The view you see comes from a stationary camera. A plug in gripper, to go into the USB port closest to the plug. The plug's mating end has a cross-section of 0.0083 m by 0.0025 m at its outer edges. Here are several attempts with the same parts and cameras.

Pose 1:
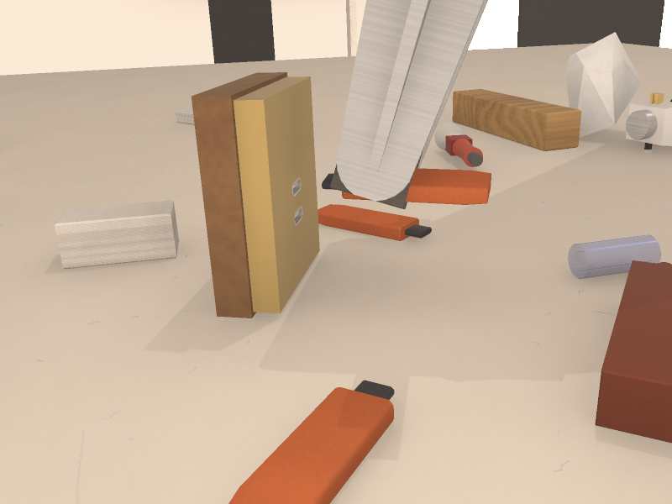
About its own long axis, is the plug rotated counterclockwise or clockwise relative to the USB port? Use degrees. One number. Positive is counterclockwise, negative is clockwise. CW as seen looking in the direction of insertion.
8
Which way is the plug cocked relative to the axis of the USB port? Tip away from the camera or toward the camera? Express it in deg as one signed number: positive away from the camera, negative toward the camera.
5
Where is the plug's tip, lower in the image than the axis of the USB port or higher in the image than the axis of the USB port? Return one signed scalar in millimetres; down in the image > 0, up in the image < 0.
-1.8
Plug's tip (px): (325, 181)
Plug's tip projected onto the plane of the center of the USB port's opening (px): (297, 180)

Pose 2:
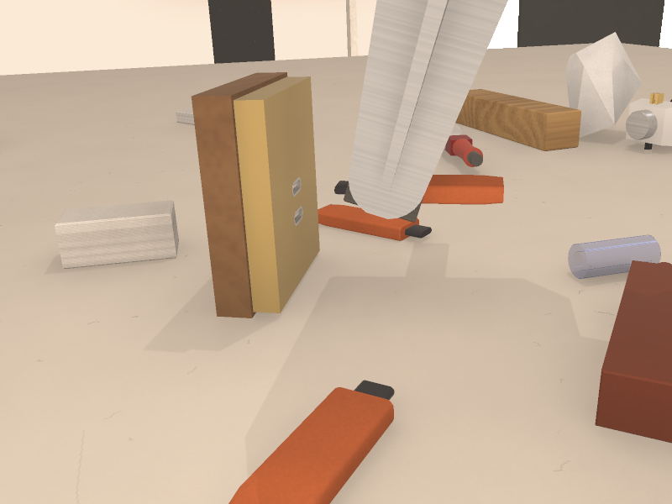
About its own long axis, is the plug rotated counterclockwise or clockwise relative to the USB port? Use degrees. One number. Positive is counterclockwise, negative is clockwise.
0
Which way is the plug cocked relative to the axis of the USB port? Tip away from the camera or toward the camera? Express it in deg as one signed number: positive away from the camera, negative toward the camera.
0
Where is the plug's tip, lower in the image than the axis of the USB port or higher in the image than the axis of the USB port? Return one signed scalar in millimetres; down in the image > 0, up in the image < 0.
0.0
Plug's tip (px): (337, 187)
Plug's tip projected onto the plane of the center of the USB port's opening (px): (296, 186)

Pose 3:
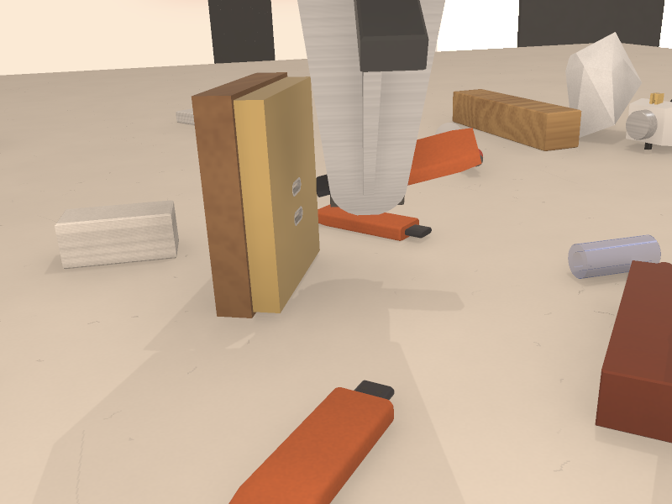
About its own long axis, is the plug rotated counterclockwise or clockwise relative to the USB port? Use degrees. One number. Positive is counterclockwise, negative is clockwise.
28
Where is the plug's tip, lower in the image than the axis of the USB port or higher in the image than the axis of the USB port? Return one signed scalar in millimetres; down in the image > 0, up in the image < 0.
0.0
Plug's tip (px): (317, 187)
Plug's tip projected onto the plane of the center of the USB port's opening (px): (296, 186)
